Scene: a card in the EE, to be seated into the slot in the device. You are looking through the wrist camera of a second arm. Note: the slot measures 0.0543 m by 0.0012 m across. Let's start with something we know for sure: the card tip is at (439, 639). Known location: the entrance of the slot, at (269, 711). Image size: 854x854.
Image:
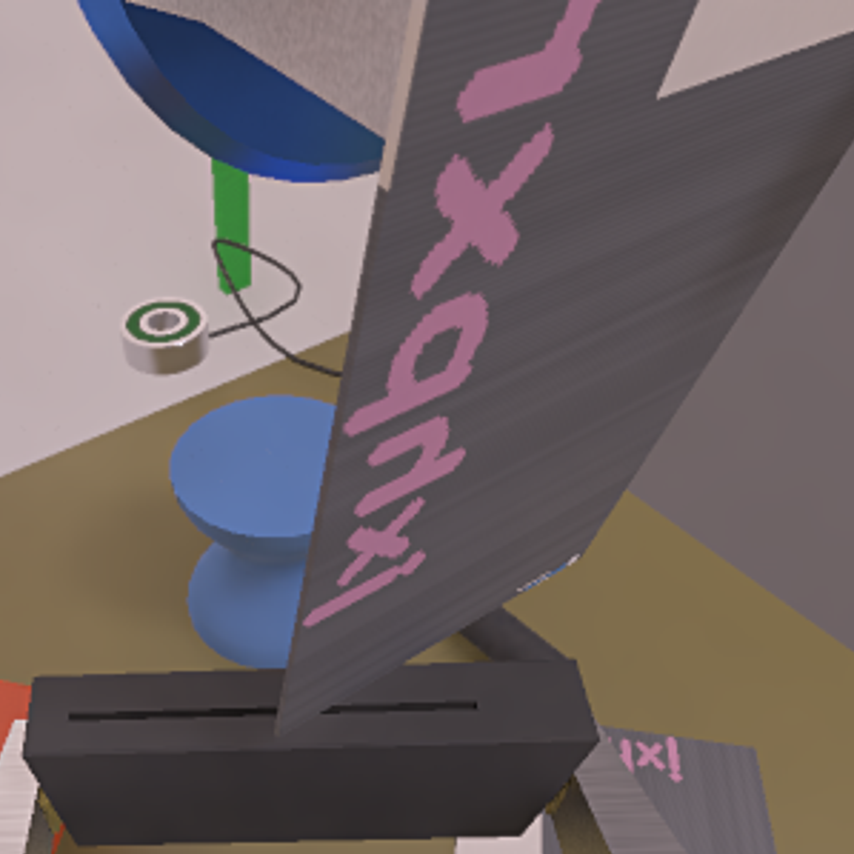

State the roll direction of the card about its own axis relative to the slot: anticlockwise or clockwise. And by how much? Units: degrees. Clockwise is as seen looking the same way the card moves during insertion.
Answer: anticlockwise, 33 degrees
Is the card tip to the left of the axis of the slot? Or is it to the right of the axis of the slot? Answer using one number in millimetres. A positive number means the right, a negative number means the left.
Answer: 20.1
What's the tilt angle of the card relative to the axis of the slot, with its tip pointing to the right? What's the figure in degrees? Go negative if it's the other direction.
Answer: -4
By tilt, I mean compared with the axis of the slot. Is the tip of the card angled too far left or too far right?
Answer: Too far left
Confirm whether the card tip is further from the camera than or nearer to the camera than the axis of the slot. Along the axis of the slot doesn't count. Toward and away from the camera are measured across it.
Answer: further
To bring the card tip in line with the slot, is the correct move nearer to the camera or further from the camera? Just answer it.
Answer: nearer
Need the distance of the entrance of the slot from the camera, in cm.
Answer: 10.1 cm
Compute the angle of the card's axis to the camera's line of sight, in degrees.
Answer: 39 degrees
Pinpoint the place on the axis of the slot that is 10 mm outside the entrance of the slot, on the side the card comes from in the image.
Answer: (270, 670)
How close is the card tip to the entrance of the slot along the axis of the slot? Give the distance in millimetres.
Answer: 3.1 mm
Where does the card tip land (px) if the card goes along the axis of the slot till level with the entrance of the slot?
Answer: (434, 652)
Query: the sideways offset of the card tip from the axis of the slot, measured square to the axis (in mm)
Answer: 24.5 mm
